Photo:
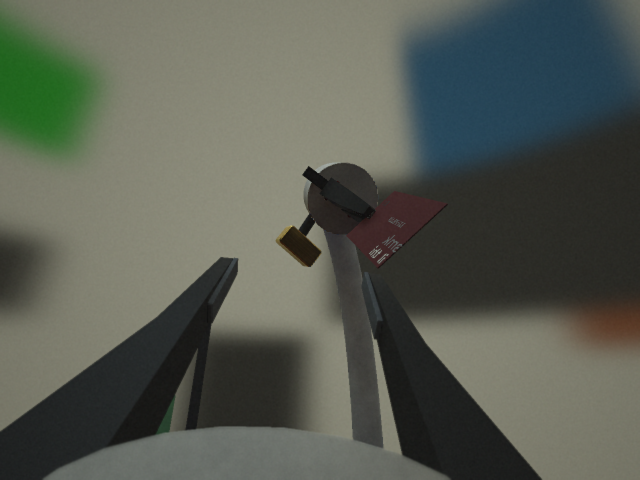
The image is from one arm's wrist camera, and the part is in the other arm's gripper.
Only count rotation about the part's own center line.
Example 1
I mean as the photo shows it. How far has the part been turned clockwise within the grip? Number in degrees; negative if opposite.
11

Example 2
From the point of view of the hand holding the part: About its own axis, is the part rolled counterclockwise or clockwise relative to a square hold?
counterclockwise

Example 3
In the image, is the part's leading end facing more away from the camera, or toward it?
toward
